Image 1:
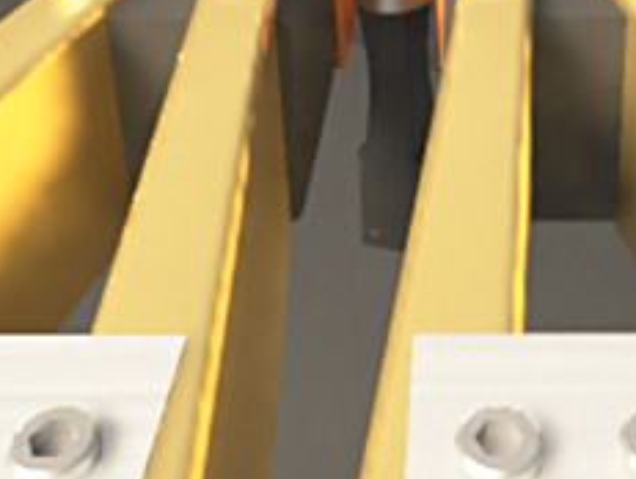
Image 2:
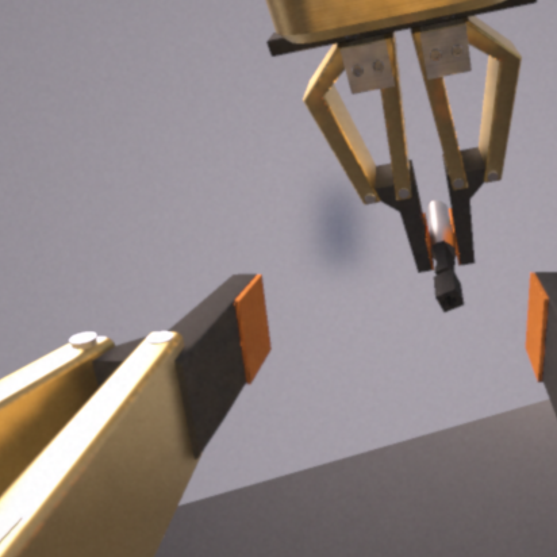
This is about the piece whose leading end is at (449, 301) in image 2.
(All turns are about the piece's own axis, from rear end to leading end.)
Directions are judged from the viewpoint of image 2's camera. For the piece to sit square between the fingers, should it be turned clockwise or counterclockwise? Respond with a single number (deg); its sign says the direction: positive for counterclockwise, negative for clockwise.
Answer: -16

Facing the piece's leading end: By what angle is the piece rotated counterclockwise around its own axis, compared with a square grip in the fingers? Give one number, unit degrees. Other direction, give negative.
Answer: 16
